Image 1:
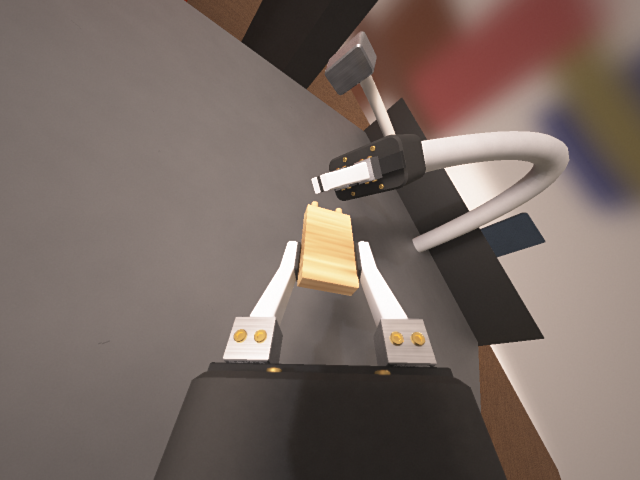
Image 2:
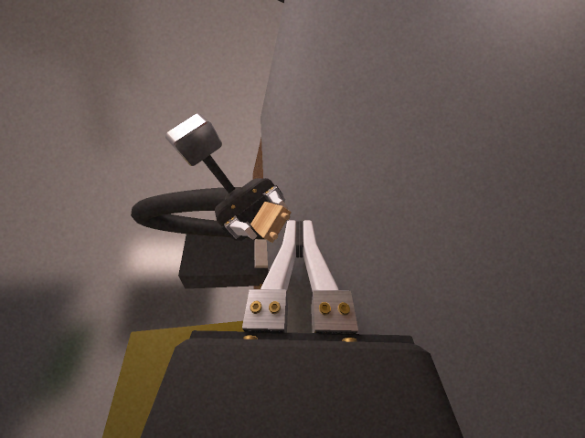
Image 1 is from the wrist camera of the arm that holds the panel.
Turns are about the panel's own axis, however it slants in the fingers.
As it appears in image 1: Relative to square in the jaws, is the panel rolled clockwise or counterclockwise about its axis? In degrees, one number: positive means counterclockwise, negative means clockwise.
-20.0
